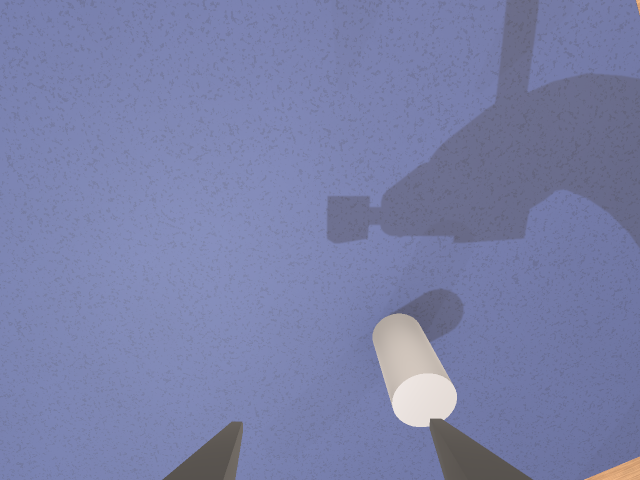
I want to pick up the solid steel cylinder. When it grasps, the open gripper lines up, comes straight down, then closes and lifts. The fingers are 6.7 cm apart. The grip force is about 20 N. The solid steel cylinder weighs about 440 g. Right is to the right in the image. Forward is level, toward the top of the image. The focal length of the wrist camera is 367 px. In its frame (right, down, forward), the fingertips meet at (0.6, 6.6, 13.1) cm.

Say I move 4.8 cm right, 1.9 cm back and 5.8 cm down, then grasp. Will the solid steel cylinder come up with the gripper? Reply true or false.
false

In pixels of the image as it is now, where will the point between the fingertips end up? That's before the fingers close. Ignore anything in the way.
(418, 365)

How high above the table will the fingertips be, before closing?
5.4 cm
